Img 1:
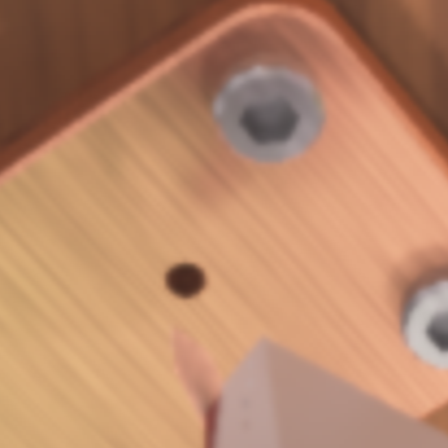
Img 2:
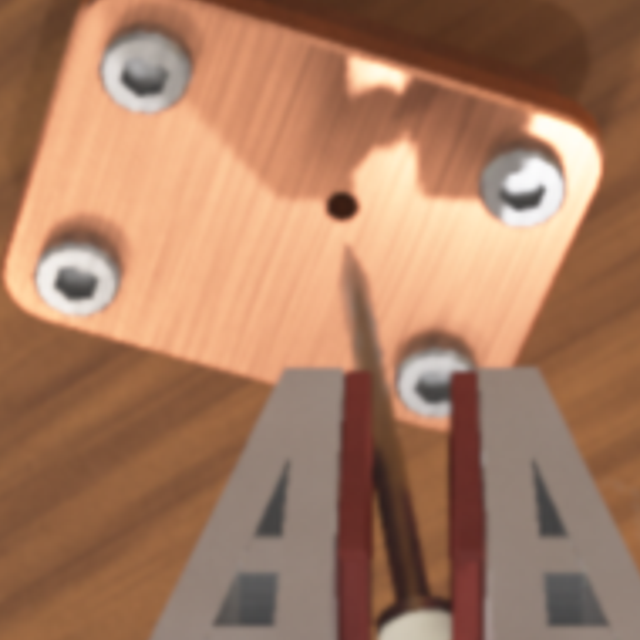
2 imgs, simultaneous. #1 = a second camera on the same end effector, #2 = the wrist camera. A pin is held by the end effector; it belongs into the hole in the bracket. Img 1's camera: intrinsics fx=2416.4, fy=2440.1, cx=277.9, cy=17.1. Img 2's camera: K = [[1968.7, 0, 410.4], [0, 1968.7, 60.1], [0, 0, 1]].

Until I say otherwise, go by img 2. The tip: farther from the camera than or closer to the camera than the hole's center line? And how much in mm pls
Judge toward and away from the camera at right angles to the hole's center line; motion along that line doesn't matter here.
0.8 mm closer
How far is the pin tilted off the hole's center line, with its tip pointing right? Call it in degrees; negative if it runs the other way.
-10.5
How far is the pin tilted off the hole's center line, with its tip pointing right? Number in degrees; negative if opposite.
-10.5
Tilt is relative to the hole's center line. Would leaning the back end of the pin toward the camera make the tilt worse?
No
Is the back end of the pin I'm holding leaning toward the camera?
No.
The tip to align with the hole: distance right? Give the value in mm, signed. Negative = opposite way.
-0.4
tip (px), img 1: (174, 329)
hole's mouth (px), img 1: (186, 280)
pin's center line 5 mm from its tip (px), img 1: (201, 380)
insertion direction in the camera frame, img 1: [0.00, -0.46, 0.89]
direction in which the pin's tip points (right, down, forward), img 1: [-0.33, -0.45, 0.83]
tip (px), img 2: (346, 244)
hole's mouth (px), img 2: (342, 206)
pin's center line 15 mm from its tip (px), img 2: (380, 425)
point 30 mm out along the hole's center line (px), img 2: (326, 484)
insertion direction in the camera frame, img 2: [0.00, -0.46, 0.89]
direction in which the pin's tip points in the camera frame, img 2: [-0.16, -0.69, 0.71]
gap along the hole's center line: 6.1 mm
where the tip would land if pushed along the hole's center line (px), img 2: (349, 197)
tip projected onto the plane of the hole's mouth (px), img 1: (178, 268)
